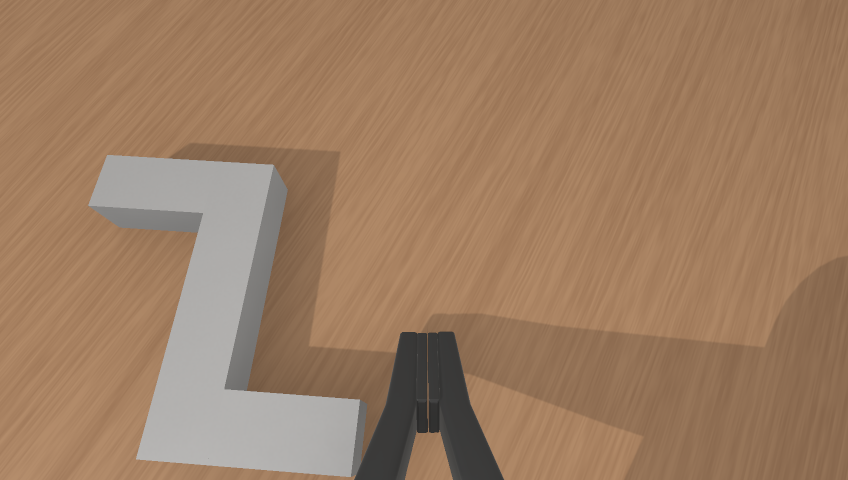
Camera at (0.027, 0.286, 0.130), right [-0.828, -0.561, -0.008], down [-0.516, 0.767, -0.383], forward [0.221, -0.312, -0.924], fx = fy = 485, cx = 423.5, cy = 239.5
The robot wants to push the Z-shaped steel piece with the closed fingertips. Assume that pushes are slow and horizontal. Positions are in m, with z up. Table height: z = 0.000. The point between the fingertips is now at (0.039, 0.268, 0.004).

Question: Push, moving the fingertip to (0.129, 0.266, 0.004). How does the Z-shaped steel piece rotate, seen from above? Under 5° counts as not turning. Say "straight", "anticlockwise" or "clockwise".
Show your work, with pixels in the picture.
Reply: The push goes from (427, 346) to (184, 172).
In the picture, it goes mostly left.
The center of mass is at (224, 302). Projected to the push's height, it's at (228, 305).
The push's line passes above the center of mass.
Pushing left, above the center of mass, turns it counterclockwise.
Answer: anticlockwise
